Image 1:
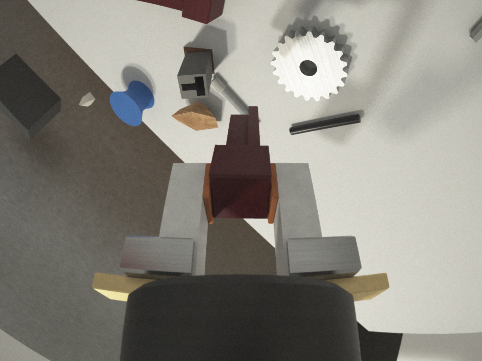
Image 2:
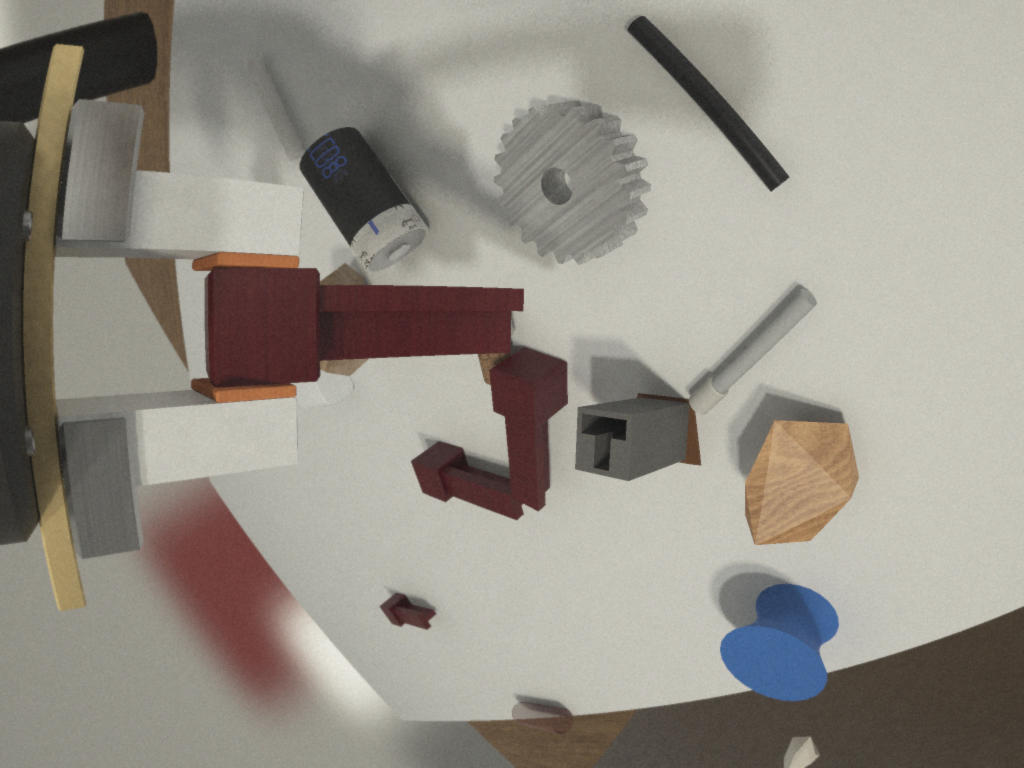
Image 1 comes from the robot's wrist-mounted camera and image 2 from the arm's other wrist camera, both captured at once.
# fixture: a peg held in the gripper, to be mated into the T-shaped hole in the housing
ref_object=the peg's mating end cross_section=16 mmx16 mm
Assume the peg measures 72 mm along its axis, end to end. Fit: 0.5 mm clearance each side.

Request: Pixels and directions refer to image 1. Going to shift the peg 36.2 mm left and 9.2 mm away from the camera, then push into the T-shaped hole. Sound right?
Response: Not yet. Swing the peg's back end 4° right and 13° away from the camera, pivoting on its leading end. Then make that move, and guide it straight in.
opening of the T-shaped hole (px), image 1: (193, 86)
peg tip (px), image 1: (244, 118)
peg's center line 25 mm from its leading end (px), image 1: (243, 138)
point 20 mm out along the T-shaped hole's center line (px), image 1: (189, 102)
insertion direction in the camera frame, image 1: [0.00, -0.79, 0.62]
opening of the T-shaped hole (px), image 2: (602, 443)
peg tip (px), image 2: (505, 320)
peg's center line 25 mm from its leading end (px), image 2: (414, 321)
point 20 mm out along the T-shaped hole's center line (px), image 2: (563, 453)
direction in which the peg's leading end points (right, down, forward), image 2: [0.84, -0.06, 0.54]
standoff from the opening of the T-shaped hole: 42.8 mm
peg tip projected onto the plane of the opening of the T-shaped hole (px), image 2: (601, 323)
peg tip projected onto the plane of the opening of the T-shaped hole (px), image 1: (243, 82)
